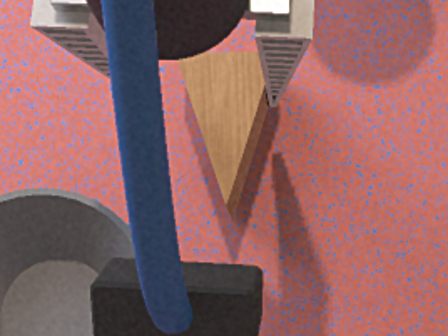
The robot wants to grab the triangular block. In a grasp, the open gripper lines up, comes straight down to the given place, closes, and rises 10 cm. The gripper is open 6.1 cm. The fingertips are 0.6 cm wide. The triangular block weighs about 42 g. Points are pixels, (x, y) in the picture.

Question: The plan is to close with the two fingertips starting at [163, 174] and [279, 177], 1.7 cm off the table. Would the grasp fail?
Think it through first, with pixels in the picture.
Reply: Way in: clear.
The fingers overlap it by 1.4 cm from their tips.
Width at the pads: 1.3 cm
Once gripped, the pads press on it about 15° from head-on.
Weight: about 42 g
Center of mass: [229, 113], 3.6 cm horizontally from the middle of where it's gripped
The pads can hold that.
Answer: No
